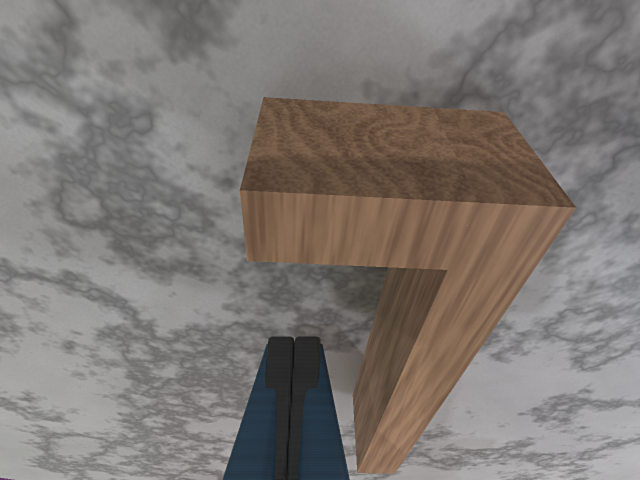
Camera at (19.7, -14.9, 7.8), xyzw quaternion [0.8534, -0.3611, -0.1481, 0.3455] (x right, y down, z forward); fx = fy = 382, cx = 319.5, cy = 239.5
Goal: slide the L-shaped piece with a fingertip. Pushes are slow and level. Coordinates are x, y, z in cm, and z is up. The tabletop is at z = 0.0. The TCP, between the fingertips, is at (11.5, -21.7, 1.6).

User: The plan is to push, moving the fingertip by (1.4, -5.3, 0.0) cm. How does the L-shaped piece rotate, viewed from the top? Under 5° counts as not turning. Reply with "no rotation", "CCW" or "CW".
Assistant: CCW
